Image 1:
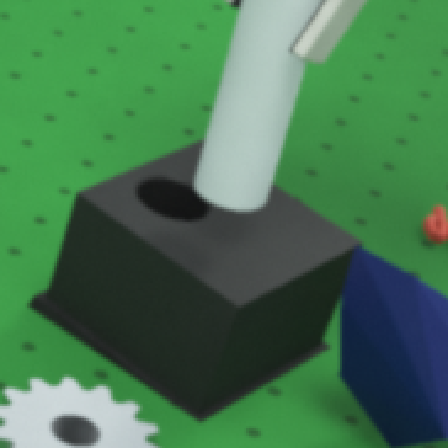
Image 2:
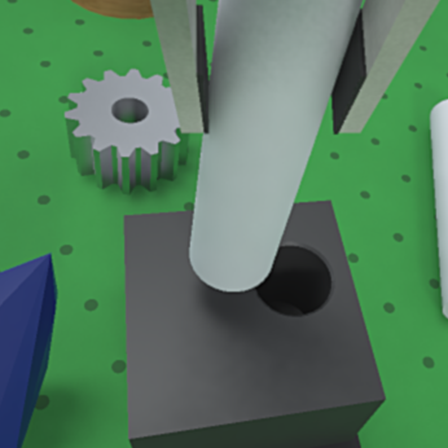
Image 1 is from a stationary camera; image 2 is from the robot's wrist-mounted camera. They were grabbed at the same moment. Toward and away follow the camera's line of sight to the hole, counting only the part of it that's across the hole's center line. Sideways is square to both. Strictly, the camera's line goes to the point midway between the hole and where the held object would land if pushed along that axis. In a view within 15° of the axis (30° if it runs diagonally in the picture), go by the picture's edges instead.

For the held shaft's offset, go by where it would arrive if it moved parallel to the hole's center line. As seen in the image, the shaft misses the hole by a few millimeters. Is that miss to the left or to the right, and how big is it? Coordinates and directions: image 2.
To the left, 18 mm
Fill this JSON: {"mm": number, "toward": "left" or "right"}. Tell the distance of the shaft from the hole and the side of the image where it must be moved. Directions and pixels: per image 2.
{"mm": 18, "toward": "right"}
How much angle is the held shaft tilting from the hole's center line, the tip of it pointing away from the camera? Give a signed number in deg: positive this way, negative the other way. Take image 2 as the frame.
-1
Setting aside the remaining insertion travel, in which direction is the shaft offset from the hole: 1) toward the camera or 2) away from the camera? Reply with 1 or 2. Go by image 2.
1
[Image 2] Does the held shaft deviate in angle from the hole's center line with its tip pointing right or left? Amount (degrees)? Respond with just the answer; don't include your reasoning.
left, 4°
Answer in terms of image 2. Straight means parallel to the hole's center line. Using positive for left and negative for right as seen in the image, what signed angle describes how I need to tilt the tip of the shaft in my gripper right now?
-4°
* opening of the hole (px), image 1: [173, 197]
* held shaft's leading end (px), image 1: [230, 190]
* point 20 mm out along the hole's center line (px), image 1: [190, 145]
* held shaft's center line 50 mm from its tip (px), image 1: [270, 45]
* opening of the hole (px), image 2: [293, 277]
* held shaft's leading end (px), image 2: [231, 254]
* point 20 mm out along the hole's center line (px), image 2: [303, 241]
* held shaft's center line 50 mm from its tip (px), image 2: [261, 122]
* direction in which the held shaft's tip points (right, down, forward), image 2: [-0.20, 0.59, 0.78]
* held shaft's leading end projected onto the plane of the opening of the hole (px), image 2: [229, 281]
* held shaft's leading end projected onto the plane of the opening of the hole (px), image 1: [216, 229]
